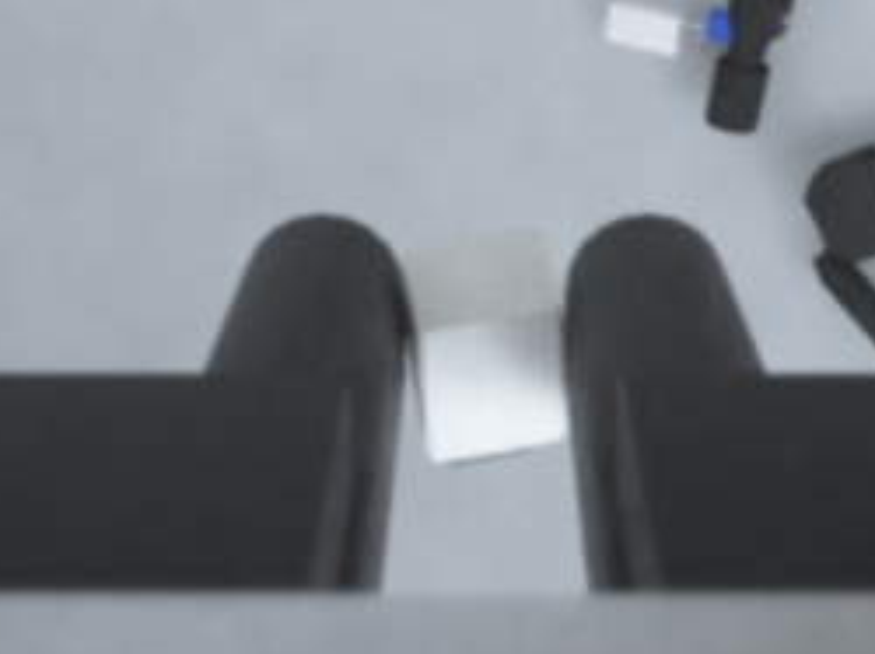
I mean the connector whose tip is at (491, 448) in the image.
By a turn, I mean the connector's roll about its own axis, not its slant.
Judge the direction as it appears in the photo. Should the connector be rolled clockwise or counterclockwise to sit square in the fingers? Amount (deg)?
clockwise, 11°

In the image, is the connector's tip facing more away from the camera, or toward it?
away

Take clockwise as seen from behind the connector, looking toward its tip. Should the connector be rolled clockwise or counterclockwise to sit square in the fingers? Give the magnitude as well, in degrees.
clockwise, 11°
